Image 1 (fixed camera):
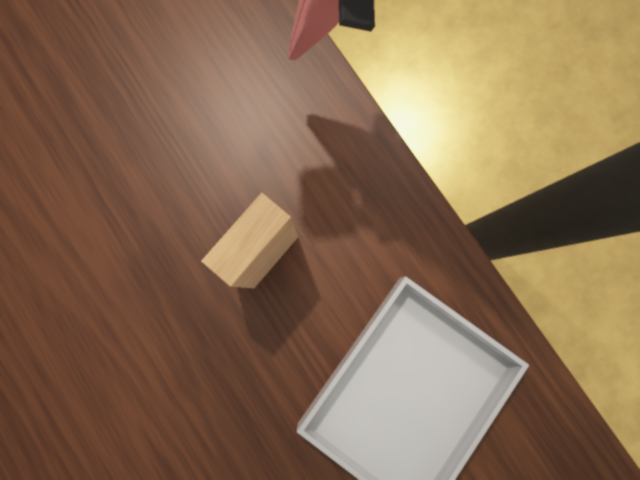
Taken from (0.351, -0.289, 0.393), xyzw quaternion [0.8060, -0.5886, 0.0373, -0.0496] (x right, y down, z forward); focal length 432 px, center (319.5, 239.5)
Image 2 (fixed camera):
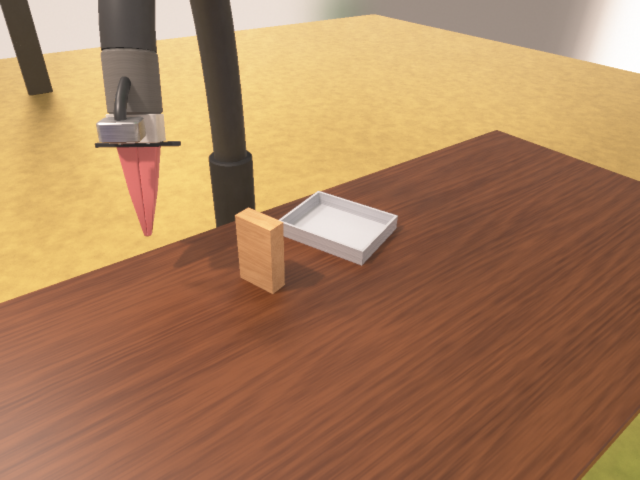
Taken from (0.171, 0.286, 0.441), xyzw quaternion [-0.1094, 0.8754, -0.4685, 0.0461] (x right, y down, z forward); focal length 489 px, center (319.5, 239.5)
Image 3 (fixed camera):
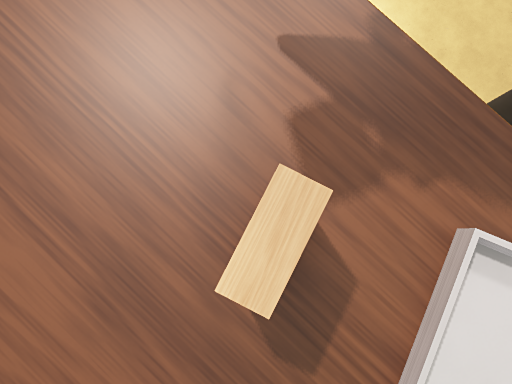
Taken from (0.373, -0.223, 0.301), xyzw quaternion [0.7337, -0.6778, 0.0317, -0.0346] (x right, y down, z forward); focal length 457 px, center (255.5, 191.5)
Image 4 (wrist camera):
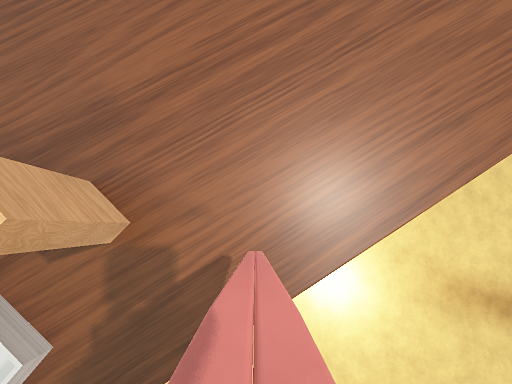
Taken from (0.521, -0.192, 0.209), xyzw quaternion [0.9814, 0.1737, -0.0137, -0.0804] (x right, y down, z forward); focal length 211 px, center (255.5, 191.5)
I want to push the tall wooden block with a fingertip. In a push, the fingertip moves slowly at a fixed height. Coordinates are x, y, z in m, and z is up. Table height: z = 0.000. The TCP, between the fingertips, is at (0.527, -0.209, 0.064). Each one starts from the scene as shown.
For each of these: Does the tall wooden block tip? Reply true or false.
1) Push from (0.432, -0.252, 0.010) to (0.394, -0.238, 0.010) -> false
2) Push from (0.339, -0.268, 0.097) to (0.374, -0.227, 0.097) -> true
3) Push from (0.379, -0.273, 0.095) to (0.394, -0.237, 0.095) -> true
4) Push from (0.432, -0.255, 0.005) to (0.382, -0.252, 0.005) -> false
